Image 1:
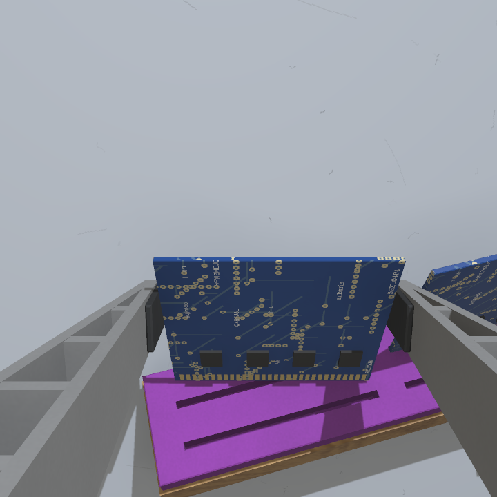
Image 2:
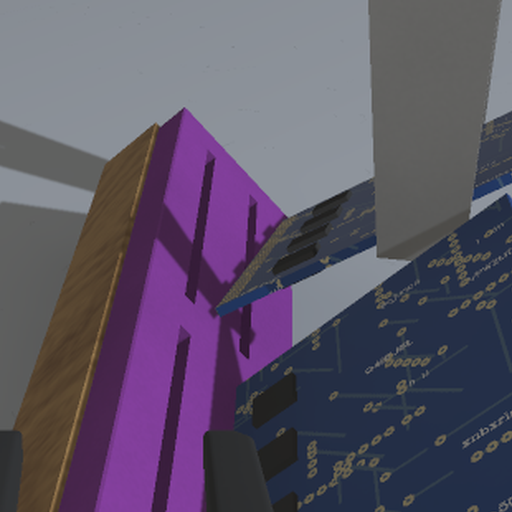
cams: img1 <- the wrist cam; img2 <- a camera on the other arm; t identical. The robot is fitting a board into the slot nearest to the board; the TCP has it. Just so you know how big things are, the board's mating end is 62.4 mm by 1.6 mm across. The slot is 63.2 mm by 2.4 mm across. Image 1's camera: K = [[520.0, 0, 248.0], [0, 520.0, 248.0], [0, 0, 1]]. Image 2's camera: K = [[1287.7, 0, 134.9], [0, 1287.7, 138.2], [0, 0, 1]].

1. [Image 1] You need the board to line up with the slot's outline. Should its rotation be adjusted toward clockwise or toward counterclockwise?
It should be adjusted toward counterclockwise.
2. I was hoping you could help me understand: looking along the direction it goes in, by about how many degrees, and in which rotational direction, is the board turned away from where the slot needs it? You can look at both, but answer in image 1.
15° clockwise
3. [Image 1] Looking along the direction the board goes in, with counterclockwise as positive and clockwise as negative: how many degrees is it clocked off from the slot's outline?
-15°
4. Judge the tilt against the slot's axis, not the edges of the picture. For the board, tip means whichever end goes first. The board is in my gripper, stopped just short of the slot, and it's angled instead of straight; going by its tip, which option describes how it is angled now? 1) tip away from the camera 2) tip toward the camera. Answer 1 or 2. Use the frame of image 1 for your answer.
2
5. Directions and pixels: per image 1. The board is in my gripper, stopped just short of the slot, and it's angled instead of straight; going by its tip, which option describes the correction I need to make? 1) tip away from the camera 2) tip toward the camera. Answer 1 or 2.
1
